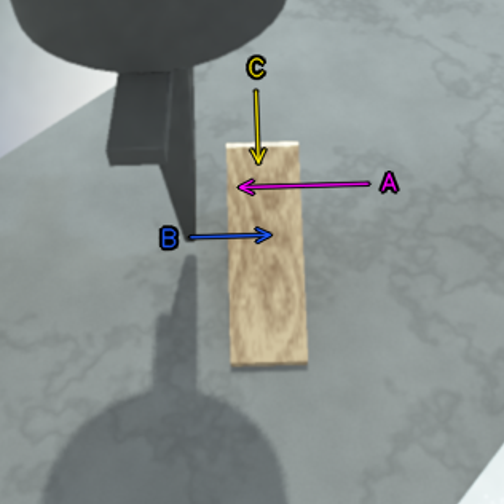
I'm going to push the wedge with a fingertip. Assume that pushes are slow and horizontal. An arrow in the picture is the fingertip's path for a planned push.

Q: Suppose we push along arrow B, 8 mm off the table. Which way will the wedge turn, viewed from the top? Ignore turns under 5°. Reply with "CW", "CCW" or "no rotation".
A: CW
